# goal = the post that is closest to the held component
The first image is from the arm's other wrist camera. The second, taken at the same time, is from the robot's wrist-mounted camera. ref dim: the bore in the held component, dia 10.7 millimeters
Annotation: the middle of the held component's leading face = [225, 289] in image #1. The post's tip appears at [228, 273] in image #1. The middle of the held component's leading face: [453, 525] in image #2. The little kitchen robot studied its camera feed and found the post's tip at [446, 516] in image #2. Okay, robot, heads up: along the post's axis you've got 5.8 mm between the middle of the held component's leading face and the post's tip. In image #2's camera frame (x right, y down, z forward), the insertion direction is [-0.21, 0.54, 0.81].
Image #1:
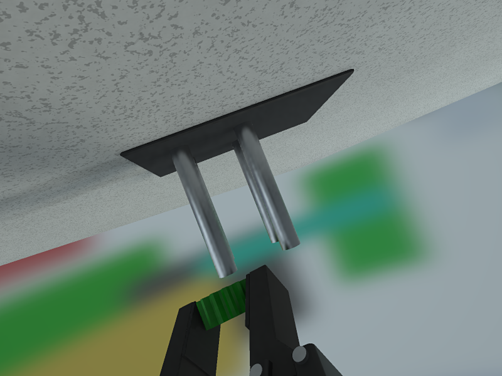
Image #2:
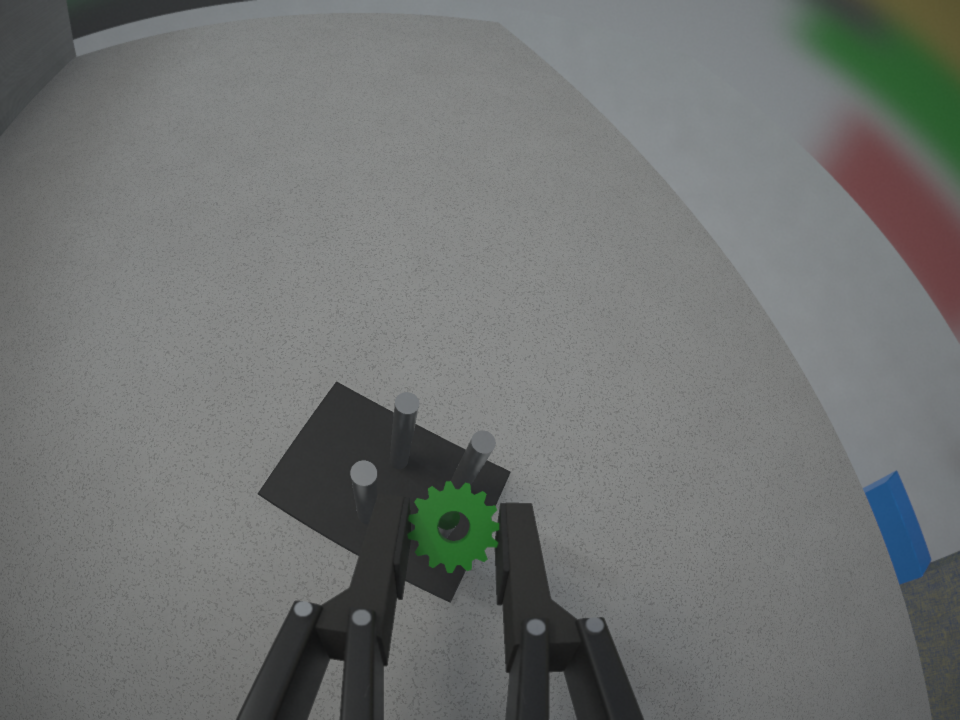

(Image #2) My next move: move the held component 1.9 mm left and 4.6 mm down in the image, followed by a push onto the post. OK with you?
No. That move goes the wrong way. Tilt the held component's tail end 8.4° right and 14.9° up in the image, pivoting on its leading end. Move the held component 1.9 mm left and 4.6 mm up in the image. Then slide it straight on.
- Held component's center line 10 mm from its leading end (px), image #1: [234, 310]
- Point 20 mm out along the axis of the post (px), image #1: [243, 311]
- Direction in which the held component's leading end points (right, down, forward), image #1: [-0.41, -0.85, 0.32]
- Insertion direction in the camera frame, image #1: [-0.37, -0.93, 0.03]
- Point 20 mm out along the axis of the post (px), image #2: [455, 502]
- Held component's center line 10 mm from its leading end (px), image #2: [453, 526]
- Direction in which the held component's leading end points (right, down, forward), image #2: [-0.06, 0.32, 0.94]
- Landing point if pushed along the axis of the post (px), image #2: [451, 529]
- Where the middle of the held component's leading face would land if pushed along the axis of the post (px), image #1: [221, 277]

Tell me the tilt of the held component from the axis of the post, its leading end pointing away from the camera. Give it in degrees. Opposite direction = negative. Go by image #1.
+17.2

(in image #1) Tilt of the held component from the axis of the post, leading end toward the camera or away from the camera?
Away
